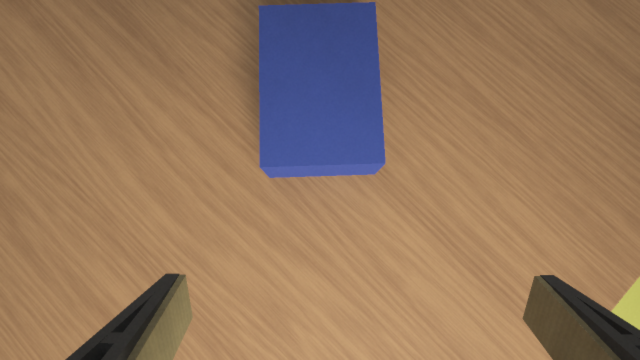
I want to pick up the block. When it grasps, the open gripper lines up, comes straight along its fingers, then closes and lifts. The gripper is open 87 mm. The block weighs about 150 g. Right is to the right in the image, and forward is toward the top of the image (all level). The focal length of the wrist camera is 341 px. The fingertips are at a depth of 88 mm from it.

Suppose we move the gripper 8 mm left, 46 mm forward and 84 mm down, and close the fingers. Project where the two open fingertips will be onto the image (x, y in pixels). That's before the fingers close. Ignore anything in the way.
(241, 173) and (407, 174)

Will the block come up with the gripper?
Yes

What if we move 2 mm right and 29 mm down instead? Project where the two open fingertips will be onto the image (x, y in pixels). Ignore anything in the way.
(226, 280) and (481, 281)

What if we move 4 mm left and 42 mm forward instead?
(182, 137) and (497, 138)

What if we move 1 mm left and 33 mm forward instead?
(192, 170) and (511, 172)

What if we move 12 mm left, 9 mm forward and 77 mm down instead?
(225, 247) and (404, 248)

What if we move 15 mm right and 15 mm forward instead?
(248, 237) and (577, 239)

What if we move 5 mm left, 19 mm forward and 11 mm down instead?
(190, 223) and (482, 224)

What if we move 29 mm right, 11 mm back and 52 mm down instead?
(308, 299) and (523, 300)
